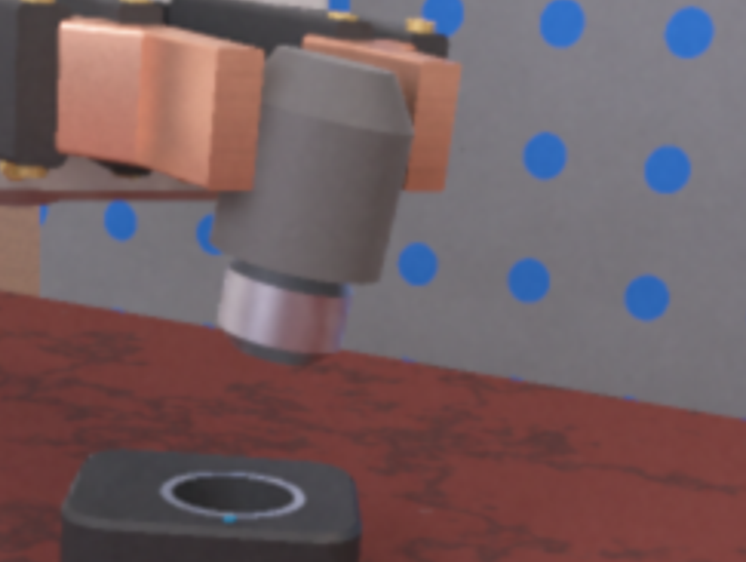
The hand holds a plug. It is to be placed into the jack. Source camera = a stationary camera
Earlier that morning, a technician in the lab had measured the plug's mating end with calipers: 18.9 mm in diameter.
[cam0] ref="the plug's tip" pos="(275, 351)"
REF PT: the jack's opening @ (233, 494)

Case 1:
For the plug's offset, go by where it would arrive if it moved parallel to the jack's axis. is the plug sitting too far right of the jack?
yes
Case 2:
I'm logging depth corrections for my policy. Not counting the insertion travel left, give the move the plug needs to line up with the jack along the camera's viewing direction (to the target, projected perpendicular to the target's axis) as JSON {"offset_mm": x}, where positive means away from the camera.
{"offset_mm": -3.2}
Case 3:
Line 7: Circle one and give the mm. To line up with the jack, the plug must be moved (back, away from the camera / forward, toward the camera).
Forward, toward the camera, 3.2 mm
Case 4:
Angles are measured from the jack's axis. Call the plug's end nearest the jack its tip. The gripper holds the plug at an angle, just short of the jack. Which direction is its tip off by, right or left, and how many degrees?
Left, 8 degrees
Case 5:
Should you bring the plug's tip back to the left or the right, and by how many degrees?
The right, 8°
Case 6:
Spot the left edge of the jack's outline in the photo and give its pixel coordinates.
(170, 490)
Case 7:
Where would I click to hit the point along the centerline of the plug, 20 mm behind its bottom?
(304, 218)
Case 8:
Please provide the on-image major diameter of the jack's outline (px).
124
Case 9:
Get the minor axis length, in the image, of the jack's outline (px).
38
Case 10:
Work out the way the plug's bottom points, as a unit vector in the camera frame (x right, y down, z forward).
[-0.22, 0.89, 0.39]
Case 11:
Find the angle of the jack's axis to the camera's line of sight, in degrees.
72
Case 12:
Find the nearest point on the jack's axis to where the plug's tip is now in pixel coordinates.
(240, 354)
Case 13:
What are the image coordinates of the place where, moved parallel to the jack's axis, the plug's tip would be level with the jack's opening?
(266, 489)
